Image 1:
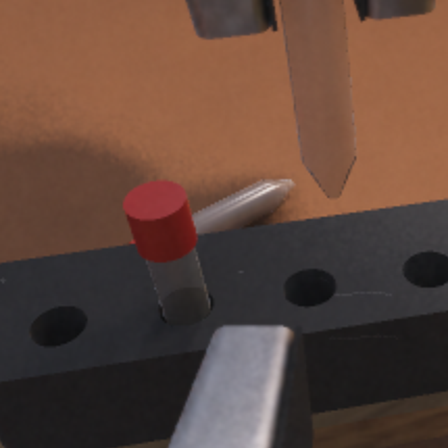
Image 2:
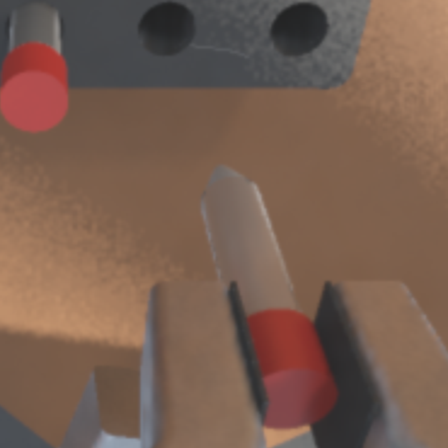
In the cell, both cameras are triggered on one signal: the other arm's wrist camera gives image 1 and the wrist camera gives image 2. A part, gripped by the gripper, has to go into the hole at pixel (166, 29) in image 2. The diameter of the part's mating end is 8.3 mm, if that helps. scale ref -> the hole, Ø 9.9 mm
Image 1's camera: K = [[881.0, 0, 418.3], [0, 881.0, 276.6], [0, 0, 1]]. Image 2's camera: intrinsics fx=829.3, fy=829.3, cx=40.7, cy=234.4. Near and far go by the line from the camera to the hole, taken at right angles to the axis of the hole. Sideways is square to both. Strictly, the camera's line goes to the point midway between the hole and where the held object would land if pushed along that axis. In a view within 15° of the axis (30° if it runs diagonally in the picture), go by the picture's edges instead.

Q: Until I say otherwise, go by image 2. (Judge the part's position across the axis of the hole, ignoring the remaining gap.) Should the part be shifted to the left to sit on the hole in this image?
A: Yes

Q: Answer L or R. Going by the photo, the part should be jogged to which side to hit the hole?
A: L

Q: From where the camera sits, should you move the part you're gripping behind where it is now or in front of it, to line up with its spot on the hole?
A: In front

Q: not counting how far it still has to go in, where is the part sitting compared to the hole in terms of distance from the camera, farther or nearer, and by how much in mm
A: farther, 10.9 mm

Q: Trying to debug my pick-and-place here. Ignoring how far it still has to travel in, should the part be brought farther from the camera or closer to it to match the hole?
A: Closer
